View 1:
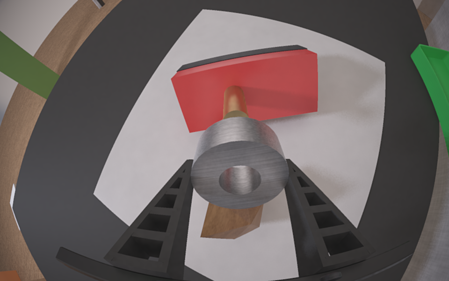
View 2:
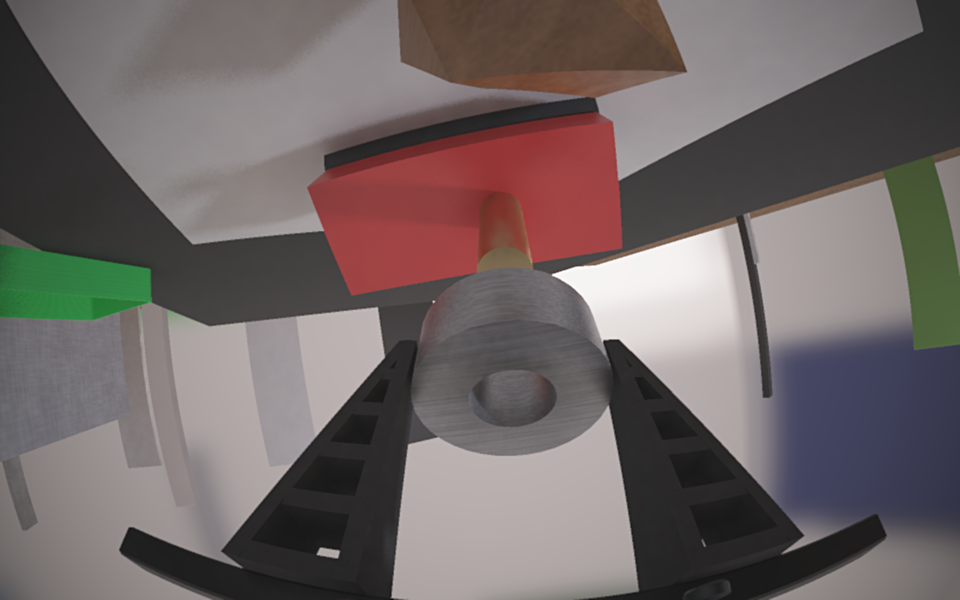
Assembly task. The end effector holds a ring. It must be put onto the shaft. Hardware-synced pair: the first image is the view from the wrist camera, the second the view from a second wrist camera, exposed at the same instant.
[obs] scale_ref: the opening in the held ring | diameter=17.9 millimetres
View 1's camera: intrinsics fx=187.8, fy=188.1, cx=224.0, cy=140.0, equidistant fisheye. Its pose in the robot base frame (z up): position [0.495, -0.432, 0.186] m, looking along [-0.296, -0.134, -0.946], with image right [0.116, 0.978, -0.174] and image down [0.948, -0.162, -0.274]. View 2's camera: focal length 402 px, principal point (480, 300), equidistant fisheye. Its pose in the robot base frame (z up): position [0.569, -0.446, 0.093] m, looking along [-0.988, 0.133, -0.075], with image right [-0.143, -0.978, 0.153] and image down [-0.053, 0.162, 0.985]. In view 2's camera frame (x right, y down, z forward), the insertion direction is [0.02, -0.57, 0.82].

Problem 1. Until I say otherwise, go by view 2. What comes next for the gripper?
It's lined up and straight, so slide it straight on.
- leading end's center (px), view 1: (238, 154)
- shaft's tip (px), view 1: (236, 122)
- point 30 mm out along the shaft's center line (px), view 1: (238, 152)
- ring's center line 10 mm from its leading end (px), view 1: (239, 168)
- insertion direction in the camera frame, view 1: [0.02, -0.57, 0.82]
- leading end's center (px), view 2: (509, 343)
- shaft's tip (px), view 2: (505, 272)
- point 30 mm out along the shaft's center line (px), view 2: (509, 337)
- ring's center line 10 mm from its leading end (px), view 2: (511, 373)
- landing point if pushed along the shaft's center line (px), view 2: (504, 273)
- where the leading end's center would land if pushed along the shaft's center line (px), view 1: (236, 122)
